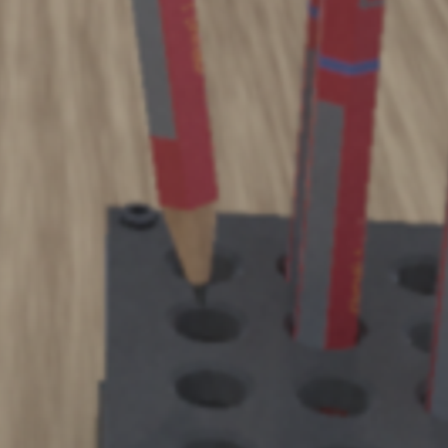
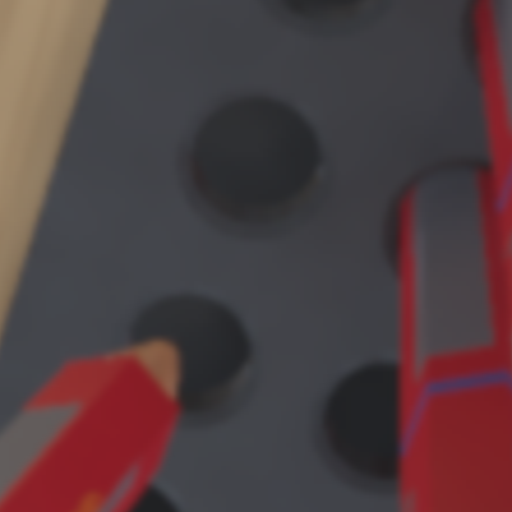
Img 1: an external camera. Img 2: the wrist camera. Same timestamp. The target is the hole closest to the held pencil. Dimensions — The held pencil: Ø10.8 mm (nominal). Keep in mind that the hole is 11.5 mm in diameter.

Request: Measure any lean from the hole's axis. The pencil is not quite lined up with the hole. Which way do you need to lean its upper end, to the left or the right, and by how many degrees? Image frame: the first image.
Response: To the right, 9.5°
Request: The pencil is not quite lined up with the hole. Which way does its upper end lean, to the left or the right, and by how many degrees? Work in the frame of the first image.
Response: To the left, 9.5°
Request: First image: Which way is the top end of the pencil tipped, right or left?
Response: It's tipped left.
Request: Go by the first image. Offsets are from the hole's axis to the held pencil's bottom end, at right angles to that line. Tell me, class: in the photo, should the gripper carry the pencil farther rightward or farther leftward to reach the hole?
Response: It should carry it farther rightward.
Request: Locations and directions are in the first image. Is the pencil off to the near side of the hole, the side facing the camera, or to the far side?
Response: far
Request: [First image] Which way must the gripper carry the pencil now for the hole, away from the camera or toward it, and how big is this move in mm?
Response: Toward the camera, 5 mm.
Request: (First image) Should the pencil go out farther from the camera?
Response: No
